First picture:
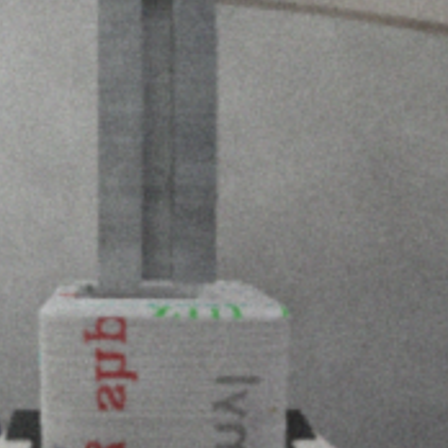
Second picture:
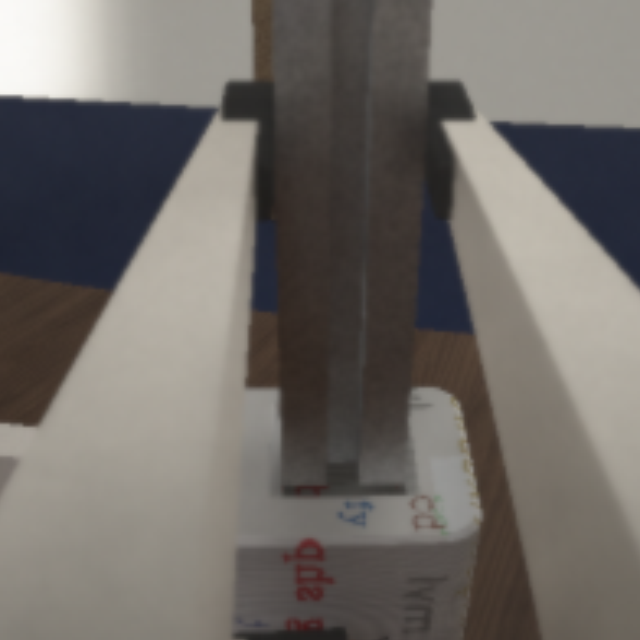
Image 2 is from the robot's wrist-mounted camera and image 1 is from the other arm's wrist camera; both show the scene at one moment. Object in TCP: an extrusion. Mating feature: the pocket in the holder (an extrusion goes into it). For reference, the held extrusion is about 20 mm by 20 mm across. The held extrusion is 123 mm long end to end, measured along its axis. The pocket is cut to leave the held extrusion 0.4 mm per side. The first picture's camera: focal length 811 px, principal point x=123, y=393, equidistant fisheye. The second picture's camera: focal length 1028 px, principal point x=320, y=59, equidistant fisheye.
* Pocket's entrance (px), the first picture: x=145, y=290
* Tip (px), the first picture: x=155, y=279
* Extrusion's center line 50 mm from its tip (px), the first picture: x=155, y=8
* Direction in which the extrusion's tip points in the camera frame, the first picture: [0.00, 0.97, 0.23]
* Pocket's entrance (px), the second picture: x=341, y=446
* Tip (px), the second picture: x=340, y=444
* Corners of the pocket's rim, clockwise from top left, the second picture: x=282, y=408, x=396, y=406, x=406, y=486, x=280, y=489
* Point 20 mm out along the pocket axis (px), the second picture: x=343, y=357
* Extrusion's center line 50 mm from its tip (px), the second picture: x=345, y=189
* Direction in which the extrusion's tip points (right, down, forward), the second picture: [0.00, 0.93, 0.36]
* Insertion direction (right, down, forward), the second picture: [0.00, 0.93, 0.36]
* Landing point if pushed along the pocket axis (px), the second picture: x=340, y=453
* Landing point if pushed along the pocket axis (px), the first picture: x=155, y=291
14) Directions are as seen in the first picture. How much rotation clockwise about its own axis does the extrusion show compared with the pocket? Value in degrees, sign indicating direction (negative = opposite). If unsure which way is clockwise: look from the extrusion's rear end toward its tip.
0
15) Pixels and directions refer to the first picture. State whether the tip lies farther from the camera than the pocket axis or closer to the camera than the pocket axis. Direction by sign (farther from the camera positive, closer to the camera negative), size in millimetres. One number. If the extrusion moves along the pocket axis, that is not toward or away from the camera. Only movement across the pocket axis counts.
-0.2
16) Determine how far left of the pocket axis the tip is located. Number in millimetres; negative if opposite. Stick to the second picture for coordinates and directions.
0.2
